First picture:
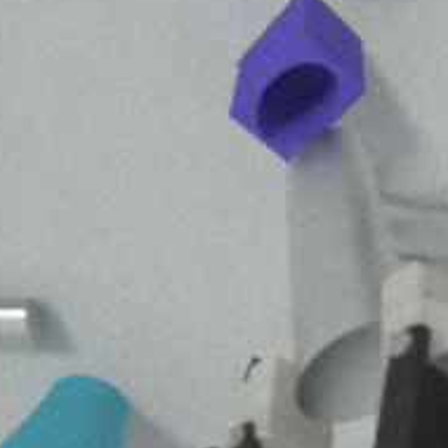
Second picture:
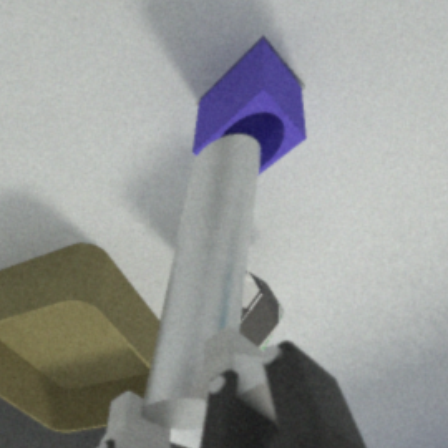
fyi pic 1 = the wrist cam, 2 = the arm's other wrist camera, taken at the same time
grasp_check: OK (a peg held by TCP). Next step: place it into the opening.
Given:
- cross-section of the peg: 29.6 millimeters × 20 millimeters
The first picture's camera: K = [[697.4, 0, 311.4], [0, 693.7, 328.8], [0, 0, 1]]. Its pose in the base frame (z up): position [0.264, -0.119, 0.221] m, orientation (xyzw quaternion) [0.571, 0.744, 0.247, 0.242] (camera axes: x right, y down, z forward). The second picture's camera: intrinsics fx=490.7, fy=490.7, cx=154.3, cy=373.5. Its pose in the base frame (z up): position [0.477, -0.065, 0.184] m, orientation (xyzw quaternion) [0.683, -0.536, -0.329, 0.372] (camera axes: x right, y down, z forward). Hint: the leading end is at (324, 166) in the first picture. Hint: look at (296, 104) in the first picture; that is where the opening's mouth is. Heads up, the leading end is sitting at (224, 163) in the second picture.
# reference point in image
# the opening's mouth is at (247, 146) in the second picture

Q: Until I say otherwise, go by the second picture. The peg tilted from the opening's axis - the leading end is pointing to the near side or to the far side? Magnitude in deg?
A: near side, 7.3°
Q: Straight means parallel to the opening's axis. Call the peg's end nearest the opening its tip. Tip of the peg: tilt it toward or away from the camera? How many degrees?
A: Away, 7.3°
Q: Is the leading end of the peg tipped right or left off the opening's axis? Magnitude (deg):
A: right, 4.4°
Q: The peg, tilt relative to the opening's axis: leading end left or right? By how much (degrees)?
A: right, 4.4°
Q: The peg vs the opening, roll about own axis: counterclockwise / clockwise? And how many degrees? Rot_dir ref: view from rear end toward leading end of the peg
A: counterclockwise, 0.2°
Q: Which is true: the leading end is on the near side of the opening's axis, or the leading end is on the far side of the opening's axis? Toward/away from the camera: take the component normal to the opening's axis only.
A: near side
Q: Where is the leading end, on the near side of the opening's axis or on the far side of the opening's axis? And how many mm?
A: near side, 8.8 mm
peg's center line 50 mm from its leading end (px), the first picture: (337, 244)
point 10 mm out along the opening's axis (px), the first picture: (295, 118)
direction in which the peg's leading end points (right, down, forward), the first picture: [-0.05, -0.59, 0.81]
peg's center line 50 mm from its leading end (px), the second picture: (207, 270)
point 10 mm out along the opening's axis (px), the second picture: (247, 160)
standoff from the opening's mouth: 25.9 mm
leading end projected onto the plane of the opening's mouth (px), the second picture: (227, 126)
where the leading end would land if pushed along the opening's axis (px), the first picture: (324, 126)
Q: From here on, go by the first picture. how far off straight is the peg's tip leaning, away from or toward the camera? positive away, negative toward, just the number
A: +7.8°
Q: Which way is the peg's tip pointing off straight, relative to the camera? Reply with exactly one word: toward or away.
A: away
